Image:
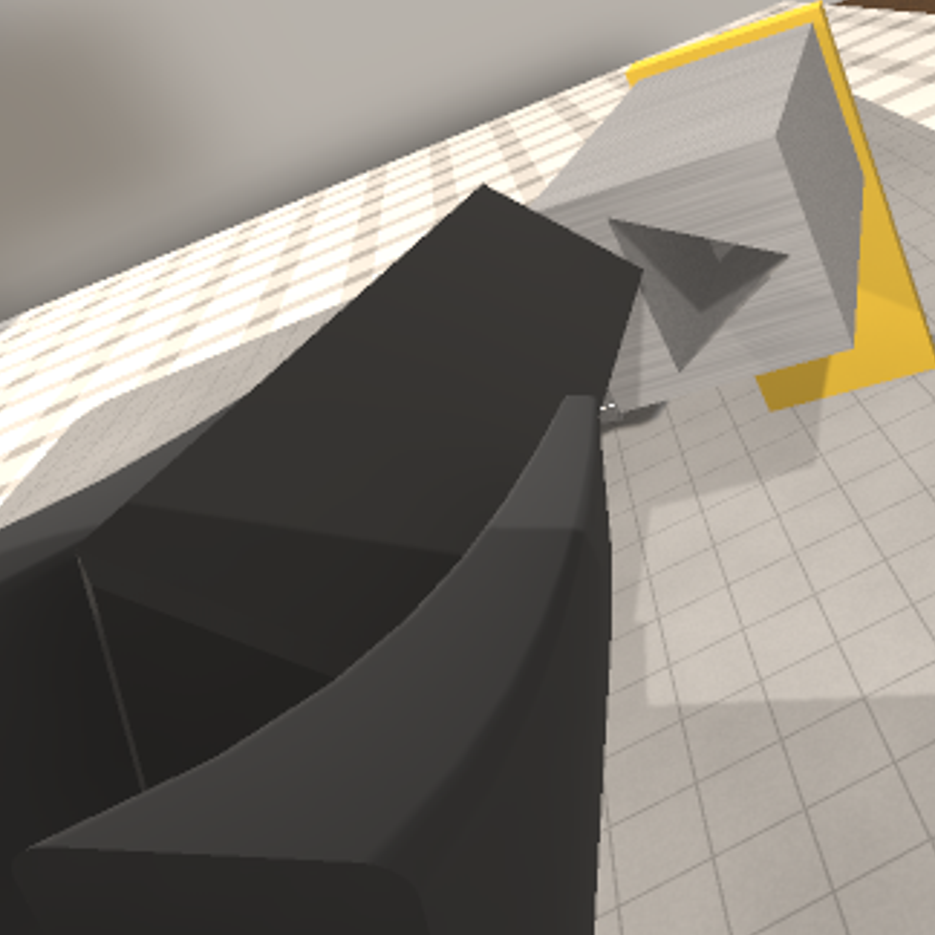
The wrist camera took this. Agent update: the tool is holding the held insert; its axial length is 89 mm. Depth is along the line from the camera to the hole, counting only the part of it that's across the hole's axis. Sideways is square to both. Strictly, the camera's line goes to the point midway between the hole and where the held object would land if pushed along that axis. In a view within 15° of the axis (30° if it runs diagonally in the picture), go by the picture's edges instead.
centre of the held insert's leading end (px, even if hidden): (543, 267)
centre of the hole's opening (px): (692, 284)
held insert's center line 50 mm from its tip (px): (443, 428)
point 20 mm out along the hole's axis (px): (664, 354)
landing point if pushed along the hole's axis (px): (550, 258)
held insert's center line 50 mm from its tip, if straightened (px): (381, 491)

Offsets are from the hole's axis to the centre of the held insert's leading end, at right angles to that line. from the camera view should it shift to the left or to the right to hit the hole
to the right

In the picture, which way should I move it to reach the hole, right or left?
right

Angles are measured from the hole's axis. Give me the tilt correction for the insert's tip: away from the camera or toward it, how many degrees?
Toward the camera, 10°

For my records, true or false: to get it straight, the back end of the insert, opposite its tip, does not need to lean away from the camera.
False

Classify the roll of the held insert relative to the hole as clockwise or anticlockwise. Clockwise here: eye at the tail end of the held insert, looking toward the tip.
clockwise

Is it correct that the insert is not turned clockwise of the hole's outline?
No

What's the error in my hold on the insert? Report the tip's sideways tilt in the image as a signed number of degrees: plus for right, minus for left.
-3°

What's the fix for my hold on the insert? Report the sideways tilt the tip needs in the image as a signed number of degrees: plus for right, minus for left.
3°
